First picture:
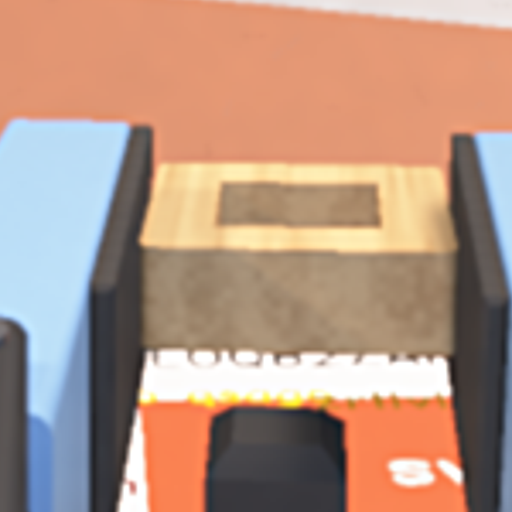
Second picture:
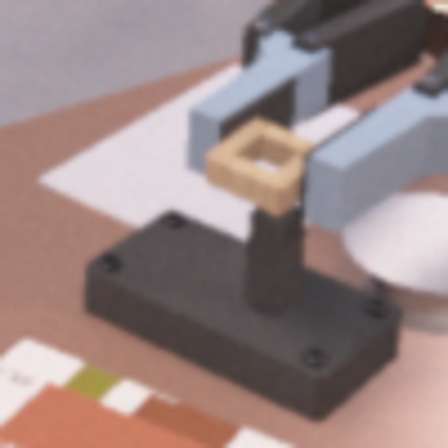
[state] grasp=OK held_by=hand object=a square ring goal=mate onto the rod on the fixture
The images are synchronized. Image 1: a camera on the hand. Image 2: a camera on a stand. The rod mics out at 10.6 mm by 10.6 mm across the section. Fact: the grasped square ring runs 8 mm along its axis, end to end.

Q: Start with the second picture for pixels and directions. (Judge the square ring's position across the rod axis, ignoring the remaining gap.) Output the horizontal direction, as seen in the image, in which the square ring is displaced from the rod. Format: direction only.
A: left
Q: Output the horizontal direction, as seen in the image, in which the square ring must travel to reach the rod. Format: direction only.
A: right
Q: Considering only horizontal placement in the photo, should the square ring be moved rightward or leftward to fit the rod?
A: It should be moved rightward.
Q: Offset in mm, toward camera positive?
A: 2.9 mm
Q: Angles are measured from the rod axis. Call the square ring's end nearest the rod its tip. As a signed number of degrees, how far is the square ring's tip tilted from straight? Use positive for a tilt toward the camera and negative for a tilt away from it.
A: -3.3°
